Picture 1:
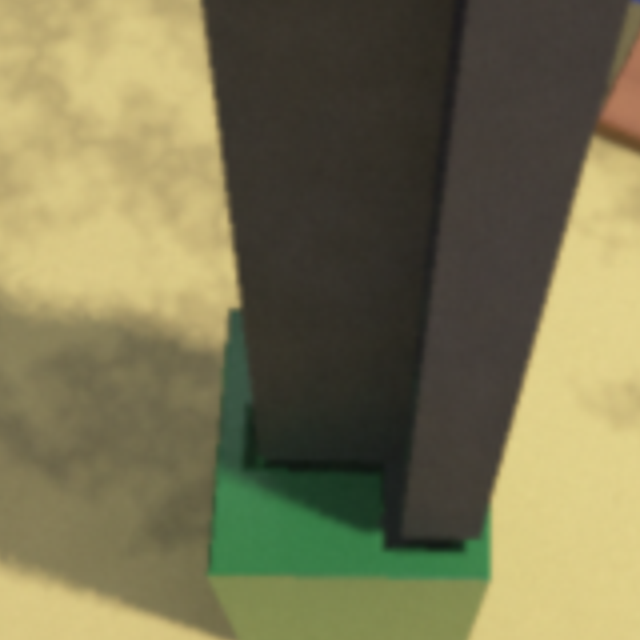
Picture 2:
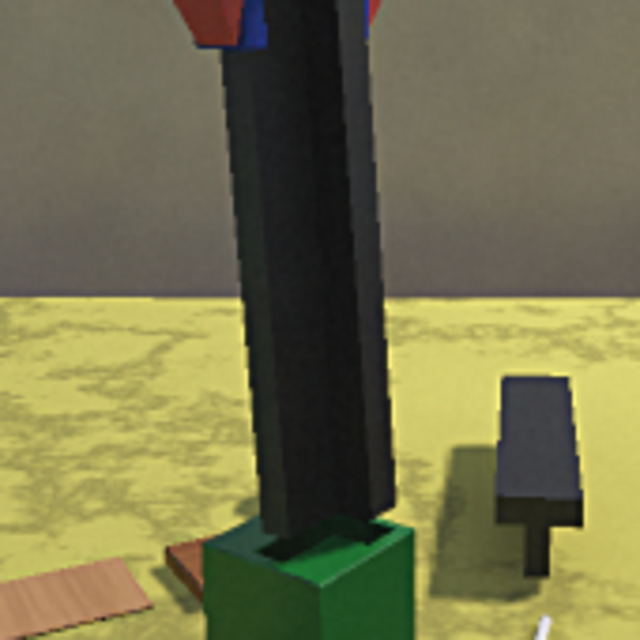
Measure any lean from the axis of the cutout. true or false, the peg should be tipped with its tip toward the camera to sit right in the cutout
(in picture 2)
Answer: false
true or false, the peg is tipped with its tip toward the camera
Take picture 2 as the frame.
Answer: true
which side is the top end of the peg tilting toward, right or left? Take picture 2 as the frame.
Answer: left
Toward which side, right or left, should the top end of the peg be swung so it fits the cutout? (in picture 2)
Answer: right
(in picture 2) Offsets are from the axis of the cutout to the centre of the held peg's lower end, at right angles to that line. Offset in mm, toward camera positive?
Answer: -1 mm
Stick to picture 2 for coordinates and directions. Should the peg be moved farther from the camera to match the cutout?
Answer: No
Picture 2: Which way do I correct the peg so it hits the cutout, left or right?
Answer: left
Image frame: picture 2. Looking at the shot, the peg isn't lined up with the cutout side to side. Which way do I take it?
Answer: Left
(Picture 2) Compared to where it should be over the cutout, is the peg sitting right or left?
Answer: right
